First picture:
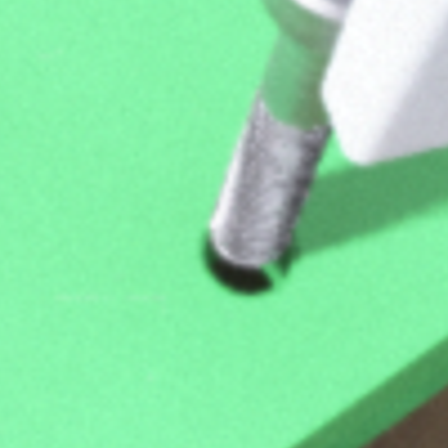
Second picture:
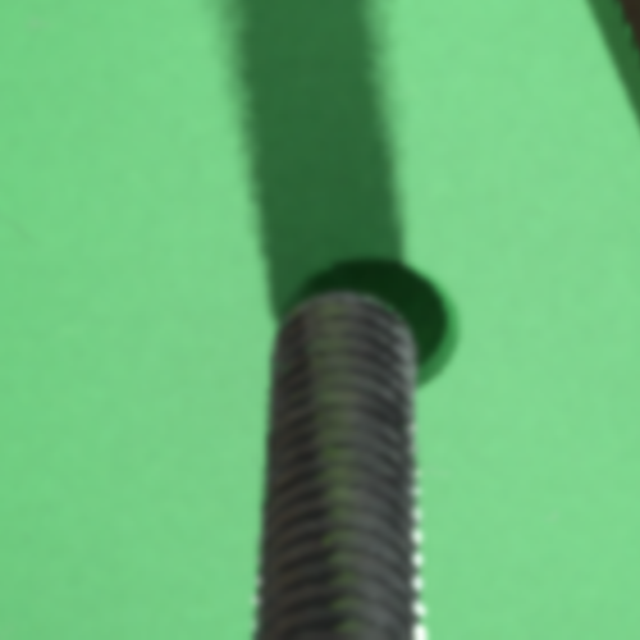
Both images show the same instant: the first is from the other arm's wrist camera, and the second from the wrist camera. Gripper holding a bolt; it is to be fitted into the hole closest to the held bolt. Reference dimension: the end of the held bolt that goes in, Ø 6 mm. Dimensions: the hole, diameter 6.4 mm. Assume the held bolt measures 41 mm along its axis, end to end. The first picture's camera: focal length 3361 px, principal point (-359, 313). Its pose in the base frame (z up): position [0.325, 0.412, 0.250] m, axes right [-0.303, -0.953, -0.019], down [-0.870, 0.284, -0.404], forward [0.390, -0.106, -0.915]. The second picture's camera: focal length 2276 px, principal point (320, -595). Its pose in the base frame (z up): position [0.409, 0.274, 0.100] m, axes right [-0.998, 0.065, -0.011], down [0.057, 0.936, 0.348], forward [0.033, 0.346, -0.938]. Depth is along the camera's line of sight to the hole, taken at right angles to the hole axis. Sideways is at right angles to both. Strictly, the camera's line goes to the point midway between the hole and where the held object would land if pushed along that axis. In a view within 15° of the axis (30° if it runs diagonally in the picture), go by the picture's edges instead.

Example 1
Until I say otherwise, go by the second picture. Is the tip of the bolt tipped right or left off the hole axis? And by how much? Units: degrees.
right, 1 deg
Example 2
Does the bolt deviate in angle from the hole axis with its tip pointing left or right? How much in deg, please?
right, 1 deg
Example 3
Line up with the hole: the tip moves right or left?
right
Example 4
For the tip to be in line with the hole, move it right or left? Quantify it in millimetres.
right, 1 mm
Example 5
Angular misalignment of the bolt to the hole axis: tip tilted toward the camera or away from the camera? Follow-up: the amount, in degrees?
away, 2 deg
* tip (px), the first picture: (249, 231)
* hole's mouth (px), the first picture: (249, 252)
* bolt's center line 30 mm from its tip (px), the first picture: (326, 27)
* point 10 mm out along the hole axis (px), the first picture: (270, 193)
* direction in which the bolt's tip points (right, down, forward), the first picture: [-0.01, 0.42, 0.91]
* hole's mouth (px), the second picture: (370, 329)
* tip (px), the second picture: (343, 347)
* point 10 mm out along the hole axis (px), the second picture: (372, 526)
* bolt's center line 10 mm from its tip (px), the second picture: (339, 543)
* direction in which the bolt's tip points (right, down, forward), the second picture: [0.02, -0.32, 0.95]
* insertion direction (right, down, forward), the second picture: [0.01, -0.35, 0.94]
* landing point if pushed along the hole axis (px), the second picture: (343, 326)
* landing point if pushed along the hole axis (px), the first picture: (246, 238)
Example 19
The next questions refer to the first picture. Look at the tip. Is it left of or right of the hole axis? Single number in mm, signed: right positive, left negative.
-1
